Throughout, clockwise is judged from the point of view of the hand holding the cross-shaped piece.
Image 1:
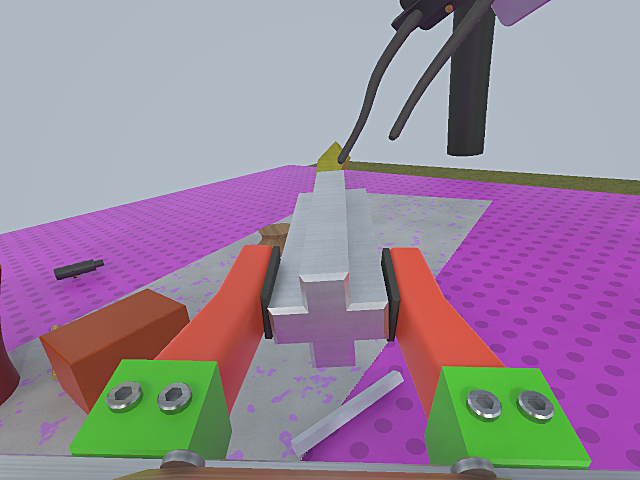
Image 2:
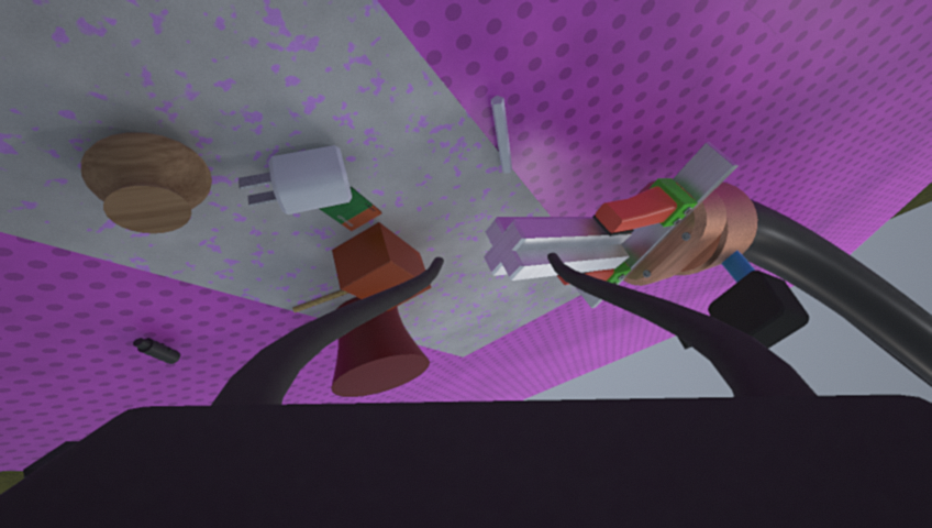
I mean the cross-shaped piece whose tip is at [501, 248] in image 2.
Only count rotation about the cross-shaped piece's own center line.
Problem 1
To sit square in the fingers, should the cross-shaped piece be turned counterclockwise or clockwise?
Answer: Clockwise
